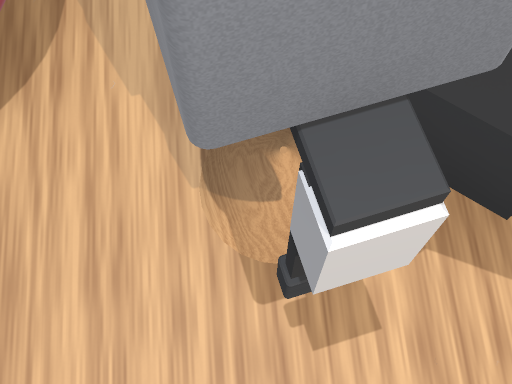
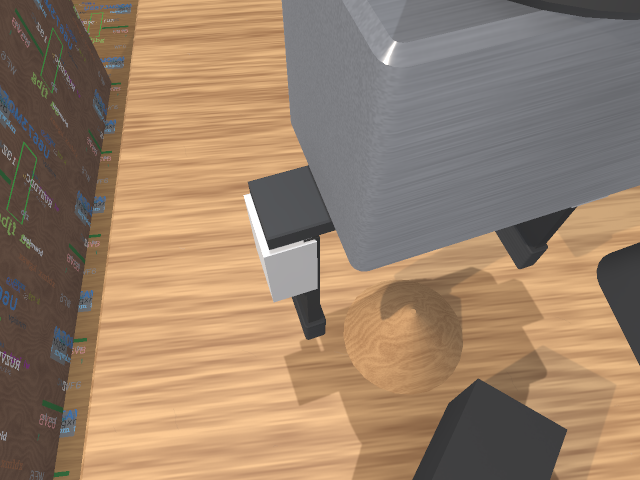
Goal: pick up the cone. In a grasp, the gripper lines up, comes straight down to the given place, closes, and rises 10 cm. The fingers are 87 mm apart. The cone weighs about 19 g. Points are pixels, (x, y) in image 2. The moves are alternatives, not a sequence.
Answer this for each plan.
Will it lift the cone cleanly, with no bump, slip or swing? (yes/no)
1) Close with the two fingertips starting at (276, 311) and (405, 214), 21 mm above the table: no
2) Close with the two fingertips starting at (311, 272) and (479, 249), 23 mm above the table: no
